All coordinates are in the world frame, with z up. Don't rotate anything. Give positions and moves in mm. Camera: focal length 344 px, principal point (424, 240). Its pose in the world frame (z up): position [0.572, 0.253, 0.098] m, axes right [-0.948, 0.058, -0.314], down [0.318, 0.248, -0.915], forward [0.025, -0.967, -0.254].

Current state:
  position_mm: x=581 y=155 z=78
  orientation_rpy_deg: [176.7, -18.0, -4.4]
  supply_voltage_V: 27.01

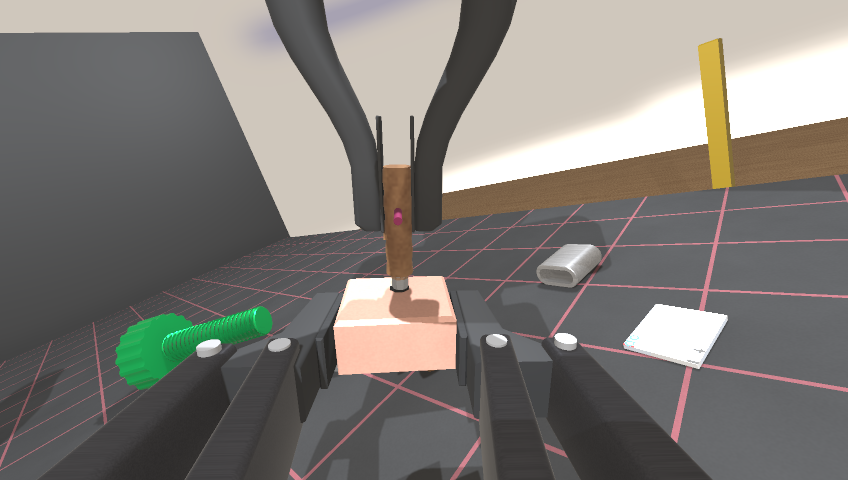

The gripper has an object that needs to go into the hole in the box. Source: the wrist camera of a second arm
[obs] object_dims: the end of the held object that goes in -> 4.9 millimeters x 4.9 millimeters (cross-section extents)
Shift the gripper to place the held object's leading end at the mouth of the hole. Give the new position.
x=581 y=155 z=78

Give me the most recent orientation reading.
[176.7, -18.0, -4.4]

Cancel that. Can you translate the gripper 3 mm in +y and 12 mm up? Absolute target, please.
x=581 y=158 z=90
